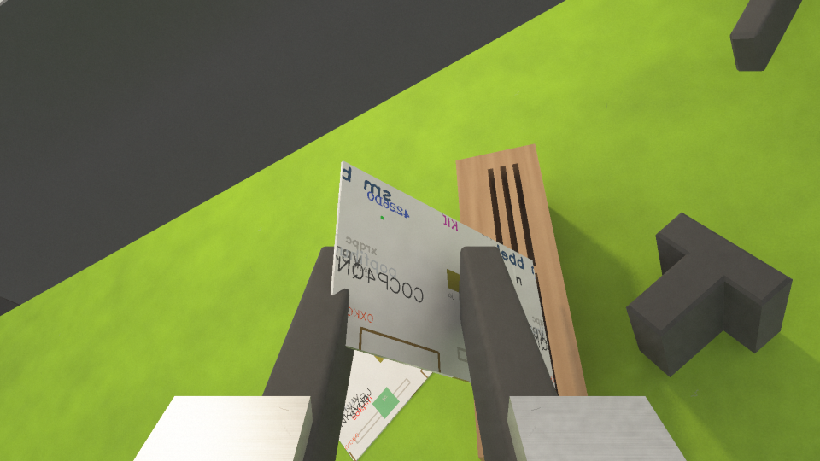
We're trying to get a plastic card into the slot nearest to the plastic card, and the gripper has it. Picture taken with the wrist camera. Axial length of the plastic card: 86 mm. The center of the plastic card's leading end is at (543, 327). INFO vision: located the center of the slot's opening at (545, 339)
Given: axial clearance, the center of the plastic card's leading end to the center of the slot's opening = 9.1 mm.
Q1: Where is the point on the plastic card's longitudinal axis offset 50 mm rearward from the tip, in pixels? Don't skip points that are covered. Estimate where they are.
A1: (438, 283)
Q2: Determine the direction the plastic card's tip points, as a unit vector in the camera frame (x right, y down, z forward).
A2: [0.76, 0.36, 0.54]
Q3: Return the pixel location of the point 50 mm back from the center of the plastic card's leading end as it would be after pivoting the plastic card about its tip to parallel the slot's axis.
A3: (526, 251)
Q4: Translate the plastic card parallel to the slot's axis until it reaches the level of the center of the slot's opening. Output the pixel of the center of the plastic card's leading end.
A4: (546, 338)
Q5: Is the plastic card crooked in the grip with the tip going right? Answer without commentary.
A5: yes
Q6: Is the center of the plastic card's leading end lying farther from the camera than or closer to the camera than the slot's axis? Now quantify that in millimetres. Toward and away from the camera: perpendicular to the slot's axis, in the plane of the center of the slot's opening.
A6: farther, 0.5 mm
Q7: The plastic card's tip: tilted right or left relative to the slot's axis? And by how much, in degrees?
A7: right, 32°
